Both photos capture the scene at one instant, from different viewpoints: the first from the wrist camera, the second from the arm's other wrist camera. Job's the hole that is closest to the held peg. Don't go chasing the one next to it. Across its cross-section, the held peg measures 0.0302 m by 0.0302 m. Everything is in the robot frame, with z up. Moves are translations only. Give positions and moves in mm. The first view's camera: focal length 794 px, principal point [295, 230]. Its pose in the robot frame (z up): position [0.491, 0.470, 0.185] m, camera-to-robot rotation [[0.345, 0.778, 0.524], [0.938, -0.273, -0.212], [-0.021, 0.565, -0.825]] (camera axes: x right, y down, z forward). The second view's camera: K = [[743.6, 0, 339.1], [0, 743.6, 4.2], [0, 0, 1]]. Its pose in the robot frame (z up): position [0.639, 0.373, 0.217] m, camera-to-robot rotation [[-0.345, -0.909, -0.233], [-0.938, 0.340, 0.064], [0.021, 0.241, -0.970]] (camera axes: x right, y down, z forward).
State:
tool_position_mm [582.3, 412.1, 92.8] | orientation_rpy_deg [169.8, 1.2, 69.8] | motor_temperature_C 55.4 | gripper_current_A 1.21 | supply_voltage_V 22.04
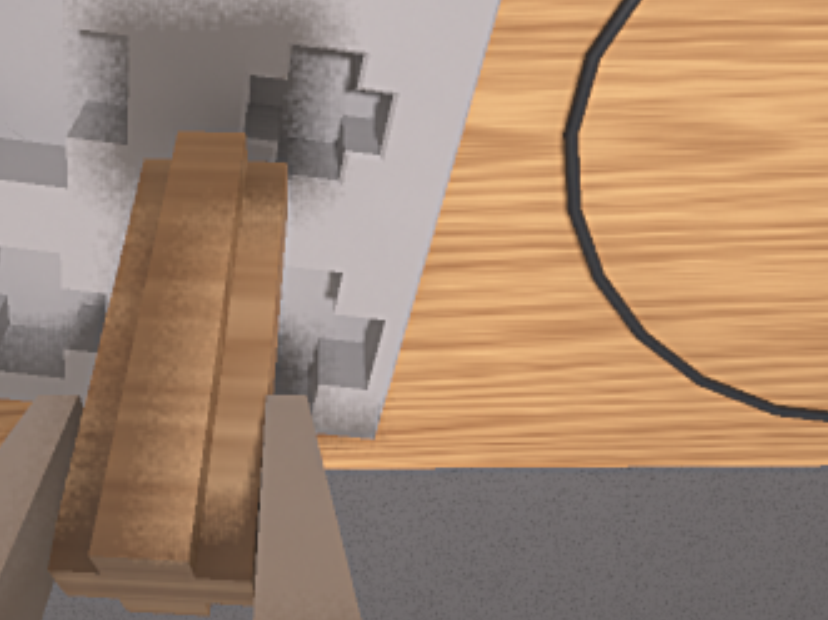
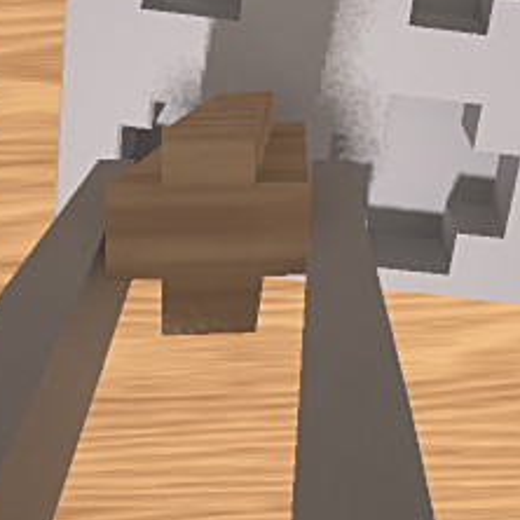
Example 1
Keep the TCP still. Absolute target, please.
[582.3, 412.1, 92.8]
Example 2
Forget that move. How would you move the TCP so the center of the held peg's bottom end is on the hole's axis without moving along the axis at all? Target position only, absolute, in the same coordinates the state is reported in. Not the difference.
[581.3, 435.1, 92.8]
